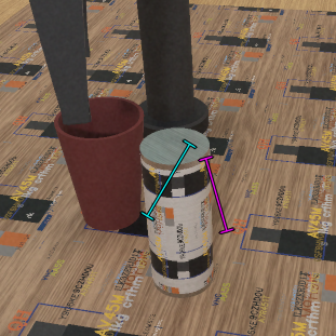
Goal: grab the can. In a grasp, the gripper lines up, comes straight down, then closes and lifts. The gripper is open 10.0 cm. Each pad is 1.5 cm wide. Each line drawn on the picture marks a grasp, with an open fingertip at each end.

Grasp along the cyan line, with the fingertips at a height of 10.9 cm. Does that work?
Yes.
